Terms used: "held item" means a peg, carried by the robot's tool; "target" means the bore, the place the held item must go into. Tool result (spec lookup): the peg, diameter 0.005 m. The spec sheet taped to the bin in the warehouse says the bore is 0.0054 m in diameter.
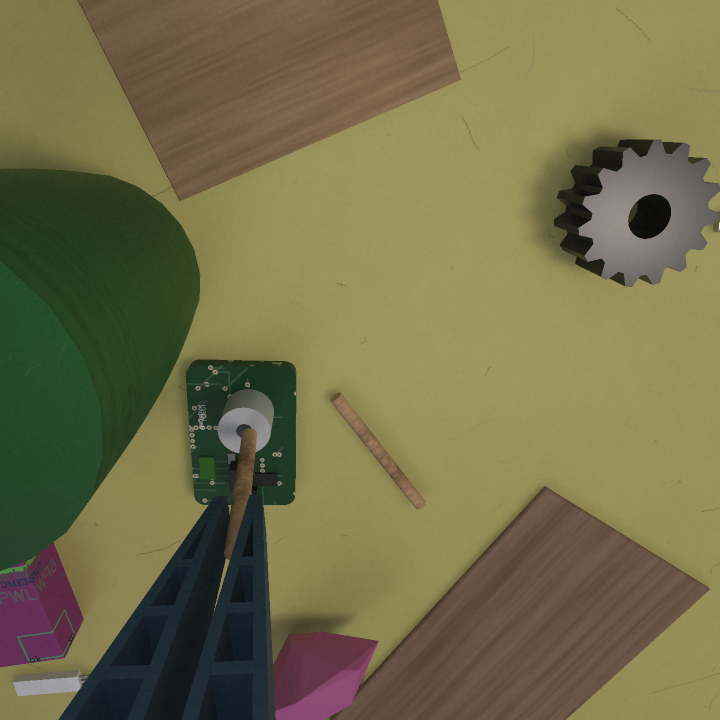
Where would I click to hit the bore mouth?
[244, 431]

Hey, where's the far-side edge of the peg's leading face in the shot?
[247, 441]

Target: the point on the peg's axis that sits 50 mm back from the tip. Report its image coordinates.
[237, 528]

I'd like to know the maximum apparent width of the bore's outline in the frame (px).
16 px

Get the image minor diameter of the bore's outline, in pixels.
14 px

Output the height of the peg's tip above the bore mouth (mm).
1.9 mm

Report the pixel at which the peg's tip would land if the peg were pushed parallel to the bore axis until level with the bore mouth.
[250, 432]

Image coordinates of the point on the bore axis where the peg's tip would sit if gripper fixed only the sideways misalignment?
[243, 434]

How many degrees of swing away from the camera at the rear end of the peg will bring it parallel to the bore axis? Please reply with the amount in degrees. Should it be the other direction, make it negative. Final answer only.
2.1

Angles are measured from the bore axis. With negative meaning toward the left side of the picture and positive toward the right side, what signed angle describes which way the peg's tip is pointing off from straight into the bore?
-2.9°

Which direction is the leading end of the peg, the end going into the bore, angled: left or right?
left

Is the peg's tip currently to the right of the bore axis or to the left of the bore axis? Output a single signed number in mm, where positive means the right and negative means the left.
2.0

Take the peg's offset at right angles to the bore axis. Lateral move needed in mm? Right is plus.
-2.0 mm
